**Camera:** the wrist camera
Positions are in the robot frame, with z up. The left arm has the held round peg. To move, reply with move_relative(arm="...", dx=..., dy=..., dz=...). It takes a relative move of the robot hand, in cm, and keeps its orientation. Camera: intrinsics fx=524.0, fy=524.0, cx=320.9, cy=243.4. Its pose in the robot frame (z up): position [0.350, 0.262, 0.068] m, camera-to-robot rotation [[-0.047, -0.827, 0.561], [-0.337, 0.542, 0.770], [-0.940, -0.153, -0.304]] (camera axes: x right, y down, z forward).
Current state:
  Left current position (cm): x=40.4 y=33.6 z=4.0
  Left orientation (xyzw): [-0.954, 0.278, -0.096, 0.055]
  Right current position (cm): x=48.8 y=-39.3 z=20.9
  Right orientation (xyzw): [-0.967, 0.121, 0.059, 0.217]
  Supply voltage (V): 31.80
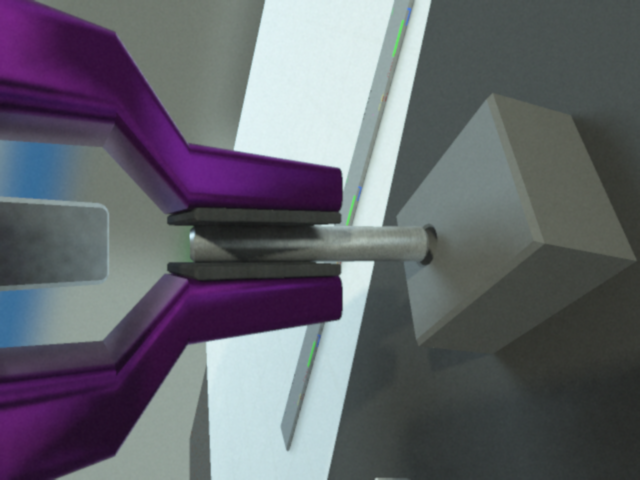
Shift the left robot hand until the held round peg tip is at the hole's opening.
move_relative(arm="left", dx=0.1, dy=0.2, dz=-0.2)
